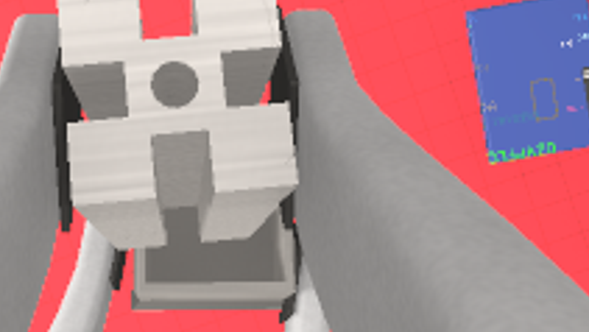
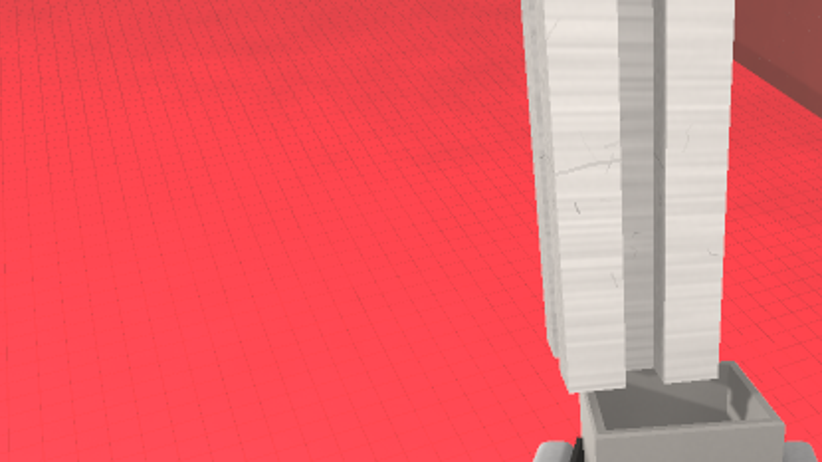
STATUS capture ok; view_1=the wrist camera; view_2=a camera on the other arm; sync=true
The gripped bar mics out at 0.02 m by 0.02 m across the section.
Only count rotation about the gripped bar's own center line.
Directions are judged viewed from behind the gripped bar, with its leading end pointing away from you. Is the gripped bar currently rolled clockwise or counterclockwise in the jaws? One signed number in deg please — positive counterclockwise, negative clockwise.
+5
